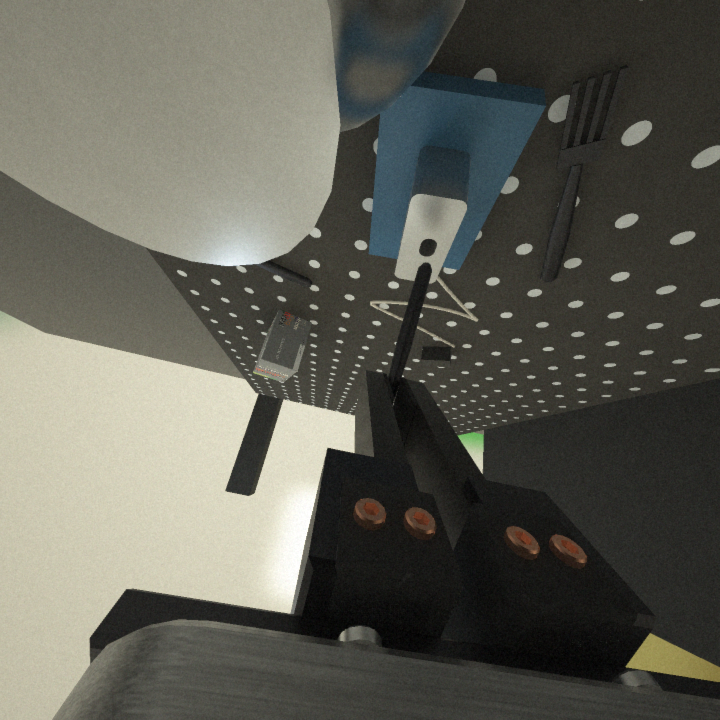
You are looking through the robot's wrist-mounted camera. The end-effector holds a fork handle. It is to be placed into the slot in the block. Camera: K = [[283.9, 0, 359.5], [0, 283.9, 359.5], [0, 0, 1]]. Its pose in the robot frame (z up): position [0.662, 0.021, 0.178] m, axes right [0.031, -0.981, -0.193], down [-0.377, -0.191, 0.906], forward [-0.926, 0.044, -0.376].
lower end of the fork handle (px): (426,266)
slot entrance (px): (427,248)
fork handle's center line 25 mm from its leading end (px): (414,306)
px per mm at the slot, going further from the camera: 1.3
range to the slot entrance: 18.0 cm
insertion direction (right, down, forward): [0.19, -0.91, 0.38]
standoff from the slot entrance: 18.4 mm
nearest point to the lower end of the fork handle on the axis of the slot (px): (424,273)
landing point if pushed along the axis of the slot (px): (429,241)
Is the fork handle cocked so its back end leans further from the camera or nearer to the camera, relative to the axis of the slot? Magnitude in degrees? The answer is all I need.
further, 3 degrees
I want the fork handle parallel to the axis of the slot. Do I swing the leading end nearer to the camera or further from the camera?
further
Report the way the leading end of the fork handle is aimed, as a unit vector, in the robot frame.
[0.07, -0.11, -0.99]
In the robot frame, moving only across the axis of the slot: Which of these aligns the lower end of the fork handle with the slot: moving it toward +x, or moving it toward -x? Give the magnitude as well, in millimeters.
-x, 5.2 mm
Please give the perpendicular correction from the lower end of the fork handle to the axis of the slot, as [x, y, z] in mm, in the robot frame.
[-5.2, -0.3, 0.0]
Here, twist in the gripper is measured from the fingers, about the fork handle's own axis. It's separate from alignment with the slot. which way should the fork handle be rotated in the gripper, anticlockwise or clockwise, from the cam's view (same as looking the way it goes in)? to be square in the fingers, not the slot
clockwise
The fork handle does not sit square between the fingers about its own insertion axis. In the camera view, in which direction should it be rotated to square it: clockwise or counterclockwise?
Clockwise
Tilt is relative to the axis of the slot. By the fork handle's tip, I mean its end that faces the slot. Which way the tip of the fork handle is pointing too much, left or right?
It points too much to the right.
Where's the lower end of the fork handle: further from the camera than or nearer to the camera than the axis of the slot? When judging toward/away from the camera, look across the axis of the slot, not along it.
nearer
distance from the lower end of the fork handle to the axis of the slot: 5.2 mm
